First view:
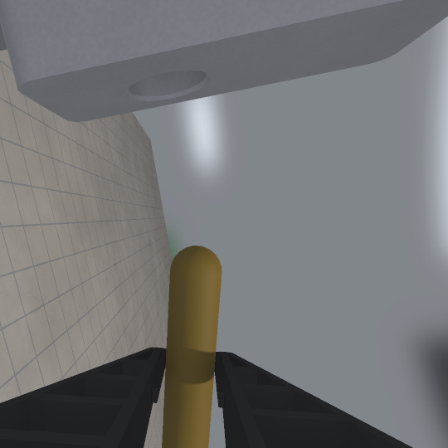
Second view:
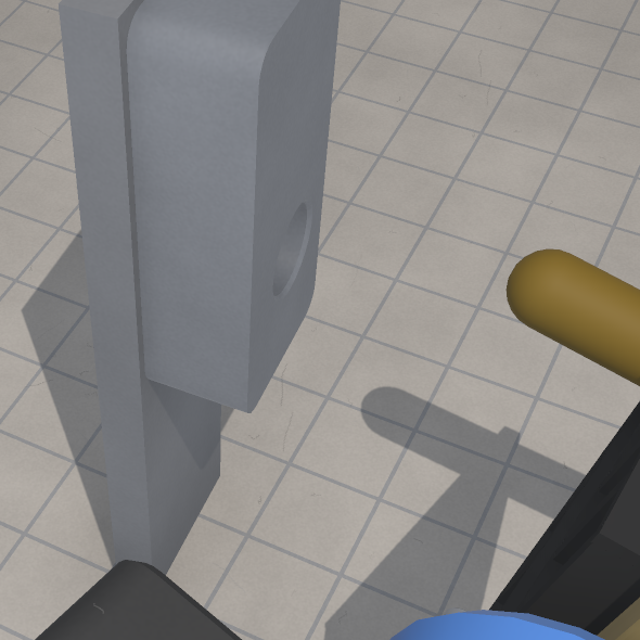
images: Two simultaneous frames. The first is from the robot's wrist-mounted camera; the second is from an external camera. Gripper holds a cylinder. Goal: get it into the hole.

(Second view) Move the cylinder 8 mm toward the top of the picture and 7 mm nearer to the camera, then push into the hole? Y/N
No. That move goes the wrong way. Swing the cylinder's back end 12° toward the top of the picture and 6° nearer to the camera, pivoting on its tip. Shift the cylinder 8 mm toward the bottom of the picture and 7 mm nearer to the camera. Then guide it straight in.
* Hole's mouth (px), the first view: (168, 87)
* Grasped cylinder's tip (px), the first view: (197, 246)
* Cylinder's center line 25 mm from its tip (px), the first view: (192, 329)
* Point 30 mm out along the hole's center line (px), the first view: (189, 217)
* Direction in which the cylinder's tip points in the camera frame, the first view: [0.05, -0.98, -0.21]
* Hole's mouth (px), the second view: (293, 250)
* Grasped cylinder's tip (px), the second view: (512, 271)
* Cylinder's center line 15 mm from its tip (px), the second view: (586, 310)
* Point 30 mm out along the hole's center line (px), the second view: (447, 297)
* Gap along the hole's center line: 39 mm
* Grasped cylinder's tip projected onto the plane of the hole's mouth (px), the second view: (313, 213)
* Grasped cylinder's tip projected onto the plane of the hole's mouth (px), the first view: (173, 98)
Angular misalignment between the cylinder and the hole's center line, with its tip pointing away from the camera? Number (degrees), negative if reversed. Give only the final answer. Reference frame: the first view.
3
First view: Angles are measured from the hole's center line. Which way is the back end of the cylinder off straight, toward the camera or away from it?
Toward the camera, by 3°.
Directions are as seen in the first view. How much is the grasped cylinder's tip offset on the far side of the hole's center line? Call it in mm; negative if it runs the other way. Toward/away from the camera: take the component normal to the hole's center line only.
11
